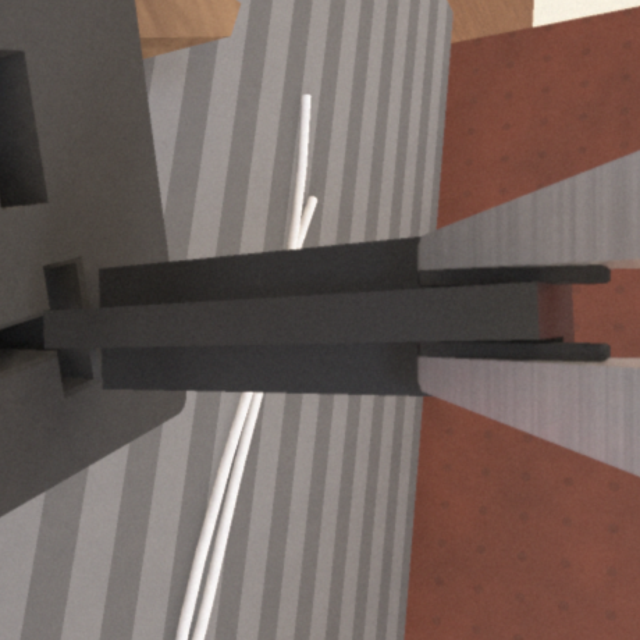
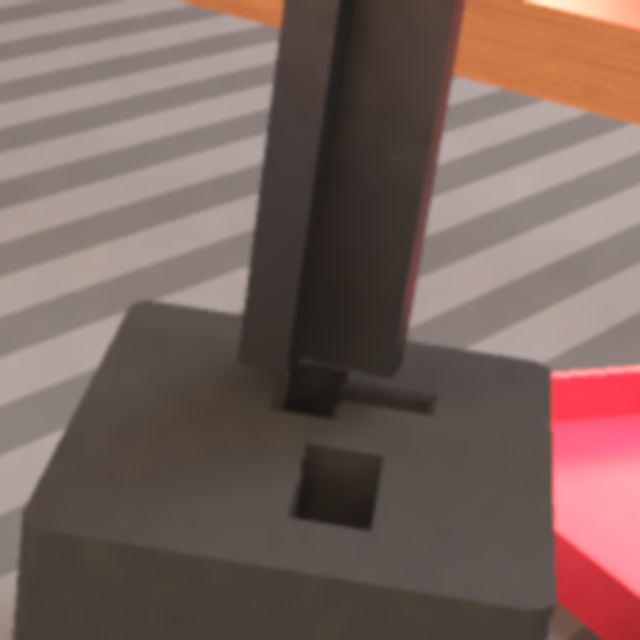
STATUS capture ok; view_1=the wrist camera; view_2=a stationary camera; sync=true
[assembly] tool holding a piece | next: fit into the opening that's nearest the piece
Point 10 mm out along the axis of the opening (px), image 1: [85, 336]
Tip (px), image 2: [328, 354]

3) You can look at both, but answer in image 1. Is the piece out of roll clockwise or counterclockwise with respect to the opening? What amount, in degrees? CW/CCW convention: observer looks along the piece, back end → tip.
13° clockwise

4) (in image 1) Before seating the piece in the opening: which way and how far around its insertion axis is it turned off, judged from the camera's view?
clockwise 13°
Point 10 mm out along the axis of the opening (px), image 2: [365, 337]
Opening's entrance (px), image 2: [356, 392]

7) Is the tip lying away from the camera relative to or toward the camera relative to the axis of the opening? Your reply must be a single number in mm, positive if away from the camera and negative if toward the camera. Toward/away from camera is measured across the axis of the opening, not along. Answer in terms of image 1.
5.5

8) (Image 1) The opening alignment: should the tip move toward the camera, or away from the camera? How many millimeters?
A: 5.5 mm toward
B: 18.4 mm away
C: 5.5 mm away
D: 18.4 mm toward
A
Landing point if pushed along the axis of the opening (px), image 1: [66, 328]
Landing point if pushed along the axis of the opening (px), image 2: [323, 387]

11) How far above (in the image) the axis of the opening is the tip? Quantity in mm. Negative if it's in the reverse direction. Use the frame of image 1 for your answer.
1.5

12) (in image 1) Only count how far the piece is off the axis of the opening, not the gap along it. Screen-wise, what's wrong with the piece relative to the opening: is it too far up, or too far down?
It's too far up on the screen.
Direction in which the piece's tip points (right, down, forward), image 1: [-0.81, 0.04, 0.59]
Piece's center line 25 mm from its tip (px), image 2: [350, 212]

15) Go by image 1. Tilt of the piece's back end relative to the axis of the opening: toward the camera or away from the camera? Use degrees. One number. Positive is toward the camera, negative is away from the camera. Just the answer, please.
1

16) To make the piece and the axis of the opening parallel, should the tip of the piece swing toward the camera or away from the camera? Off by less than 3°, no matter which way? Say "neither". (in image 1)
neither
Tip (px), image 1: [88, 329]
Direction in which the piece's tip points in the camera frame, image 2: [-0.11, 0.84, 0.53]
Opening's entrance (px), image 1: [46, 335]

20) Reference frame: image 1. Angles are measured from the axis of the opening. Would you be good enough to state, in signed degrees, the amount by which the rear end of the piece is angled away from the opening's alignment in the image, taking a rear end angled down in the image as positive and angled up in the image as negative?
-2°

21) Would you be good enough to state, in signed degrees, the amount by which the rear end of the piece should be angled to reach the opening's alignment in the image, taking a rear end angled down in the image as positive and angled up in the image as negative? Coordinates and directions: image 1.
+2°
